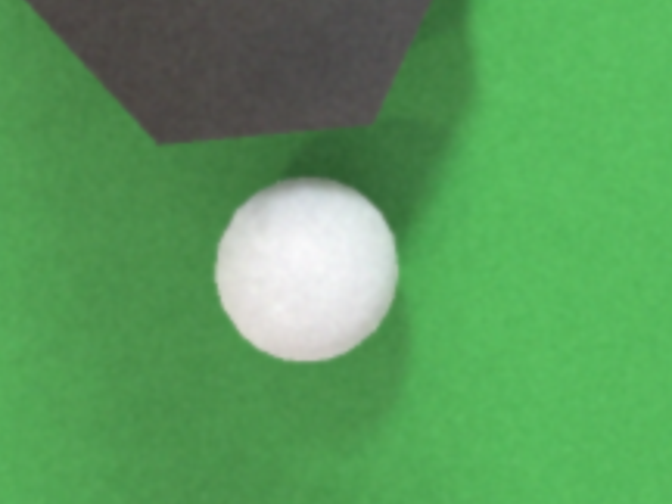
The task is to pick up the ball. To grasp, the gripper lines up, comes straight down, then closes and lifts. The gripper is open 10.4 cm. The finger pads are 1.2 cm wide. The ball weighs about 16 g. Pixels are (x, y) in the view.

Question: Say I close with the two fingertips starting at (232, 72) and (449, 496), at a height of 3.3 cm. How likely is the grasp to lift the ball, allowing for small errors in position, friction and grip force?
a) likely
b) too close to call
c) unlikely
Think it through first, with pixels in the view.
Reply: Way in: clear.
The fingers overlap it by 0.4 cm from their tips.
They meet a corner or a slope.
That's too steep for friction to hold.
Answer: c
